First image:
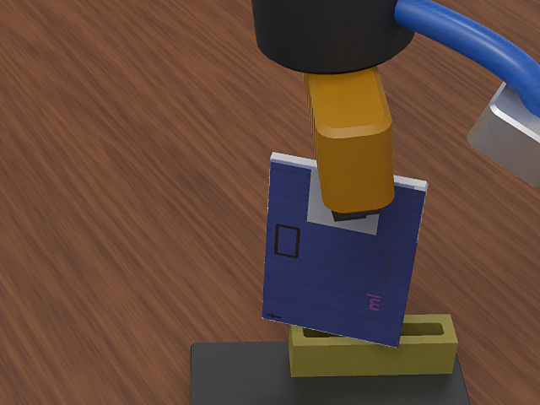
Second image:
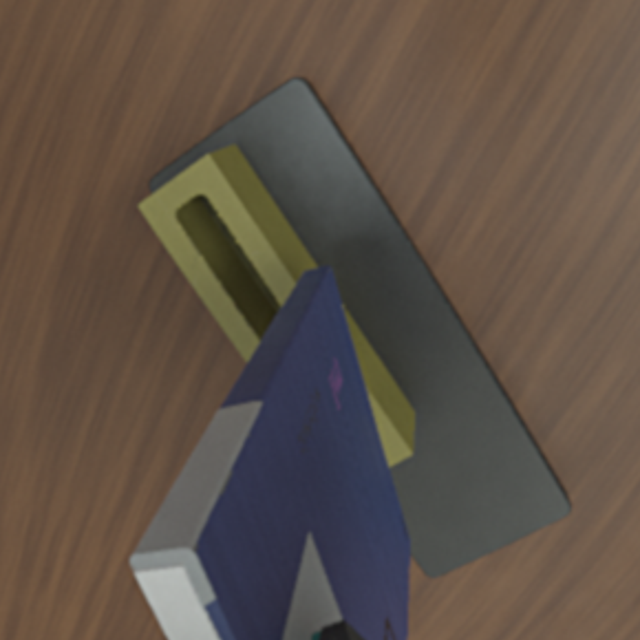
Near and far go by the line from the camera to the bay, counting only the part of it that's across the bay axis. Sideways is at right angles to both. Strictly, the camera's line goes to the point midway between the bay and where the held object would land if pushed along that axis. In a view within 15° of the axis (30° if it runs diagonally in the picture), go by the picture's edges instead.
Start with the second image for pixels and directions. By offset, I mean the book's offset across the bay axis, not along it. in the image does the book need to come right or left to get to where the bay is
left

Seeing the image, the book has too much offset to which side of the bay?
The right

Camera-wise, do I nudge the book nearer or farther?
nearer

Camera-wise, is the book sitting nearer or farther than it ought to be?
farther

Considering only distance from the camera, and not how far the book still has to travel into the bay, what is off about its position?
It is too far from the camera

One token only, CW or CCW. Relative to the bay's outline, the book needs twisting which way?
CCW

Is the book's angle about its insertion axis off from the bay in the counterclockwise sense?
No.

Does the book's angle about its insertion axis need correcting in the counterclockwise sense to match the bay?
Yes.

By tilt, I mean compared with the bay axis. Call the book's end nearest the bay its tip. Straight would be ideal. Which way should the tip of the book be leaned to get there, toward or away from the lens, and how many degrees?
Toward the lens, 2°

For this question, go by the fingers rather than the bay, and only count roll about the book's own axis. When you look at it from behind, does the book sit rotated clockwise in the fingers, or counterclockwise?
clockwise

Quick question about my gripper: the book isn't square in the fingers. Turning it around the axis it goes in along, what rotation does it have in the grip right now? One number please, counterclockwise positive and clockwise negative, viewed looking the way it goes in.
-18°

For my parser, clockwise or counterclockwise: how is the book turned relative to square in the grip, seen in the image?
clockwise
